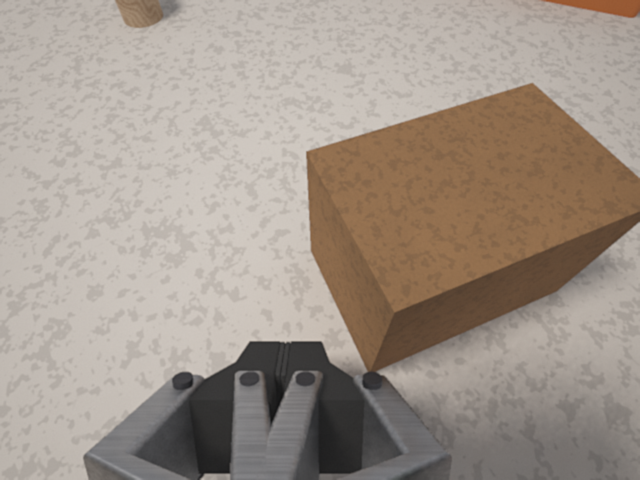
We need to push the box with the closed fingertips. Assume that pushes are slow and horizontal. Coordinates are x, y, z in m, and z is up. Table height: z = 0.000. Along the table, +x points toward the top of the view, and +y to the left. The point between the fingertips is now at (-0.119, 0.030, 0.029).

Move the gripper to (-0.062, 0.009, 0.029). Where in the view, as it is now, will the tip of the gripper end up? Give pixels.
(351, 212)

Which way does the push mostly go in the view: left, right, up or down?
up

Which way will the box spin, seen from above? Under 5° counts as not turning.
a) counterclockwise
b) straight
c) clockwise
c

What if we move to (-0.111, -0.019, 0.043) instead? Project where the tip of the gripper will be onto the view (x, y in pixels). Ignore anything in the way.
(469, 331)

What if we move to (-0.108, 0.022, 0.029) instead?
(313, 337)

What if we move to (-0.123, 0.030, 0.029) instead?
(286, 387)
